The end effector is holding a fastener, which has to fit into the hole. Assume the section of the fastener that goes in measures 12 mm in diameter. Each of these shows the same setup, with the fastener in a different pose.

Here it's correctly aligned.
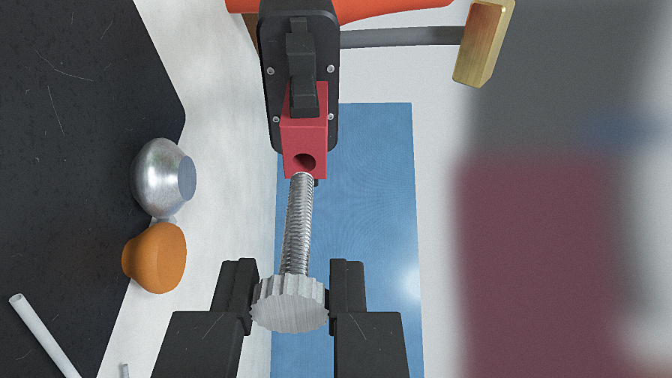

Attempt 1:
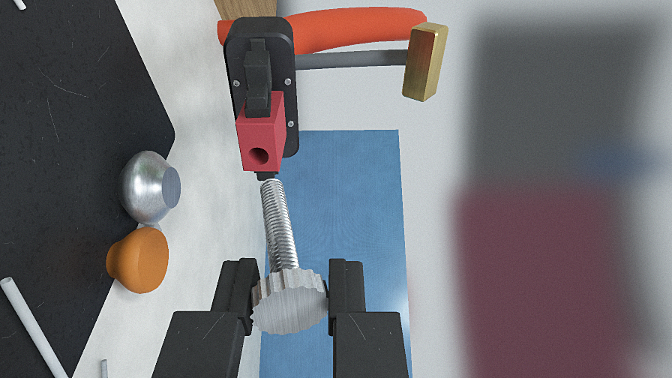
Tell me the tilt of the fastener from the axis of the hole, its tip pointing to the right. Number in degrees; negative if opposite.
-13
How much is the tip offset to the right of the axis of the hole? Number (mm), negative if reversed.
+11.2
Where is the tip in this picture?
[271, 187]
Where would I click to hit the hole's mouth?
[258, 156]
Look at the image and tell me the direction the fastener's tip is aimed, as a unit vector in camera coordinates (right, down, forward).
[-0.23, -0.61, 0.76]
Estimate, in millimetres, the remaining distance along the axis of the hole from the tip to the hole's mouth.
46.1 mm

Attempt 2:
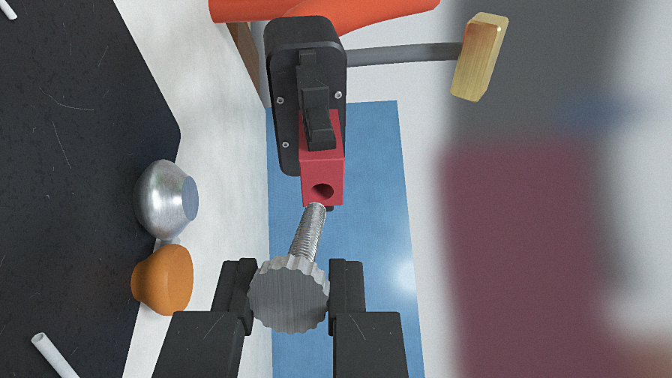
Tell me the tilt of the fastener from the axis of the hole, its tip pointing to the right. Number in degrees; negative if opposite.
+8
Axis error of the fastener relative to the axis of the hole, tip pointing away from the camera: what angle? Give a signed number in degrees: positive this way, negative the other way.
+22
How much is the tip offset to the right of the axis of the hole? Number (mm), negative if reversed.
-4.0
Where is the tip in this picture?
[315, 211]
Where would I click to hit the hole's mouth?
[321, 192]
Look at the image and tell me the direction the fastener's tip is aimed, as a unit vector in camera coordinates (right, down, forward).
[0.08, -0.37, 0.92]
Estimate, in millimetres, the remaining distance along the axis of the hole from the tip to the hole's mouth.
11.6 mm

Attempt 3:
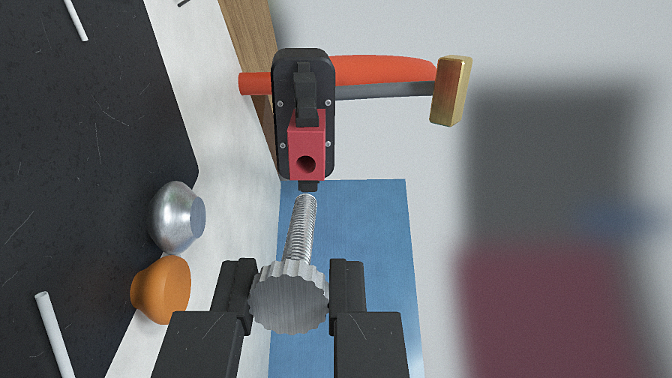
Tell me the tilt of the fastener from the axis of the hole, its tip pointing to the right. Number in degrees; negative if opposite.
+1
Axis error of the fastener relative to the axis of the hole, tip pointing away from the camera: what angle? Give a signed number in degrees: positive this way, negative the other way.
+1
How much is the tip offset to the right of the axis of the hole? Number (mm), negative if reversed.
+3.0
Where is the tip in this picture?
[305, 202]
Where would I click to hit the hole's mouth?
[305, 164]
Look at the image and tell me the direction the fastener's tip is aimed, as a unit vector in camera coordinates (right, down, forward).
[0.01, -0.46, 0.89]
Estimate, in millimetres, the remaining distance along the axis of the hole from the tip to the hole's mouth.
50.4 mm

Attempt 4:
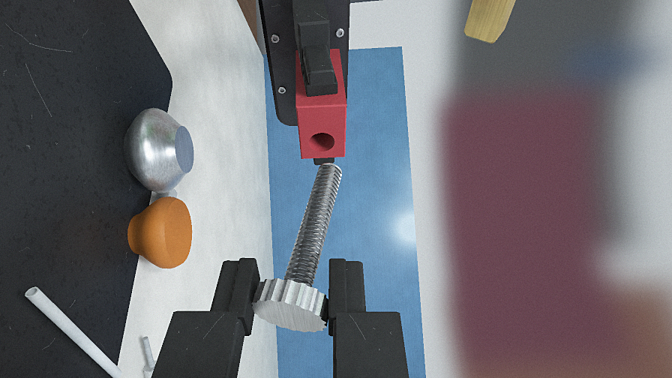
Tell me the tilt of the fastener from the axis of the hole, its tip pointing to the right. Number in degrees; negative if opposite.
+15
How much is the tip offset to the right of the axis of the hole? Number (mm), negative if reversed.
+3.4
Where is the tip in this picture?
[330, 170]
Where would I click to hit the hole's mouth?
[321, 142]
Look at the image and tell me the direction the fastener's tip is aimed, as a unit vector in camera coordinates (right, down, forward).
[0.20, -0.76, 0.61]
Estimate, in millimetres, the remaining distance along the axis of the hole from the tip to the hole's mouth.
14.9 mm

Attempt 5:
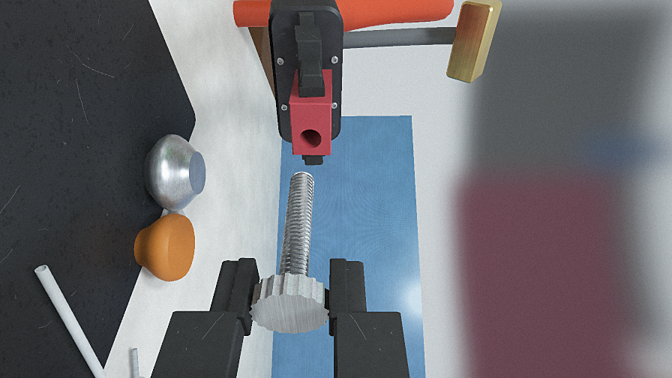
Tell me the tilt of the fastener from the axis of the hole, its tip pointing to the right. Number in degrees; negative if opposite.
-1
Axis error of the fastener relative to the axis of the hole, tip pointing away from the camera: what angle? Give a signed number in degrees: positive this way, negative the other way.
-3
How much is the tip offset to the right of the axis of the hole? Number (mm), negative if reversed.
-2.0
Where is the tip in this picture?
[302, 179]
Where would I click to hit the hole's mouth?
[310, 139]
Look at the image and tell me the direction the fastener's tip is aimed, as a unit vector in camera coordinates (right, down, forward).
[0.00, -0.68, 0.73]
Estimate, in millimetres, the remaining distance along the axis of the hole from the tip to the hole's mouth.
38.9 mm

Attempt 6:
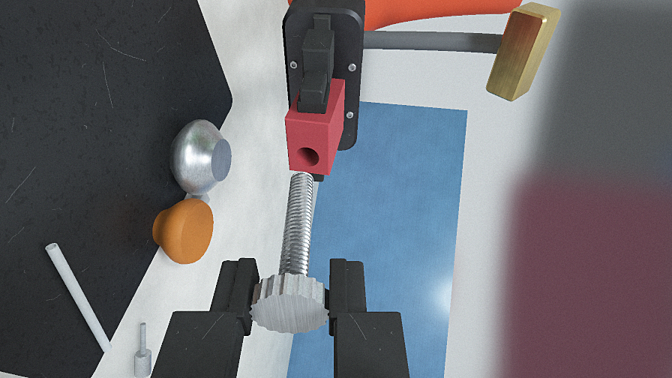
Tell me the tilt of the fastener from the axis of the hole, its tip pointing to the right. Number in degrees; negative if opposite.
-10
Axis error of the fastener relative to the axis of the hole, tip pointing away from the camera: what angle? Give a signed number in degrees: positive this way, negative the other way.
+4
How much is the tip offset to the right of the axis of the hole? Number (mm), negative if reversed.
+1.7
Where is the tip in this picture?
[302, 179]
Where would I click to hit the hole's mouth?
[307, 157]
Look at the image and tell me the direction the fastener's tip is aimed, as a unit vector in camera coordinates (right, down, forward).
[0.00, -0.68, 0.73]
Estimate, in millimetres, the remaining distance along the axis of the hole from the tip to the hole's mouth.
18.9 mm

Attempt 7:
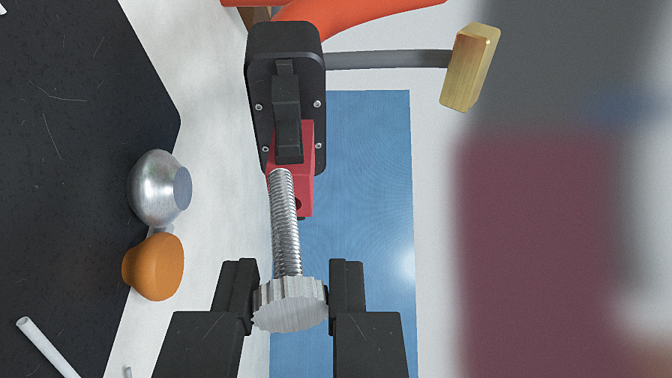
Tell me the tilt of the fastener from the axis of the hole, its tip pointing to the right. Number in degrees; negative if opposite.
-9
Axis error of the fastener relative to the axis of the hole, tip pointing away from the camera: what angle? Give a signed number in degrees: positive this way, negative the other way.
+2
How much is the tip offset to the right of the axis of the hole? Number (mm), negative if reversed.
-6.9
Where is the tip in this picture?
[280, 176]
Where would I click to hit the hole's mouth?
[289, 204]
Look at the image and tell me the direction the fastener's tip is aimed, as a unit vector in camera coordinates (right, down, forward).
[-0.16, -0.72, 0.68]
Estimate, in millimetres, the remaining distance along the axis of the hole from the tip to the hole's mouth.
4.6 mm
